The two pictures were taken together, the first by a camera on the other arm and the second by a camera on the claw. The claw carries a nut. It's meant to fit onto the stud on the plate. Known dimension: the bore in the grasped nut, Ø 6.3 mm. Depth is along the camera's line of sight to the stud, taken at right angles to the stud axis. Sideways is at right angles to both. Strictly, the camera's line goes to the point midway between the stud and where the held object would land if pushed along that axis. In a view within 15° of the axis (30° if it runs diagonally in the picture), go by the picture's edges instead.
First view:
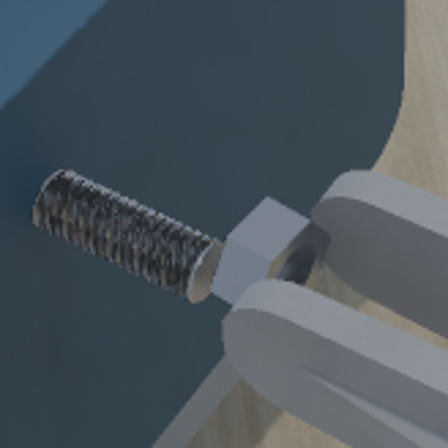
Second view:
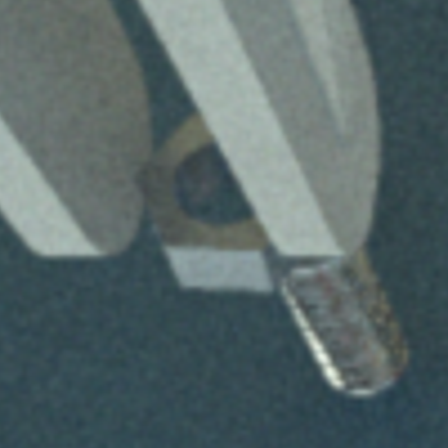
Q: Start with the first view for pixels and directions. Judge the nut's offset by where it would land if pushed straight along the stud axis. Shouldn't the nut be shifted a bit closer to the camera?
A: Yes

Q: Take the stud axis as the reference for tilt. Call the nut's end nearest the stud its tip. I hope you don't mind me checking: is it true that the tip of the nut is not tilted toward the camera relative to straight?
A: Yes

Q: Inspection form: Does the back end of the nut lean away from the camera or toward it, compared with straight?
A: The back end leans 3° toward the camera.

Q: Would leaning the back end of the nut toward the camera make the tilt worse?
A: Yes

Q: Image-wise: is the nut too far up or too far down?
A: Too far up

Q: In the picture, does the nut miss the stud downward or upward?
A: It misses upward in the picture.

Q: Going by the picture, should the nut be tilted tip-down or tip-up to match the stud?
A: tip-down
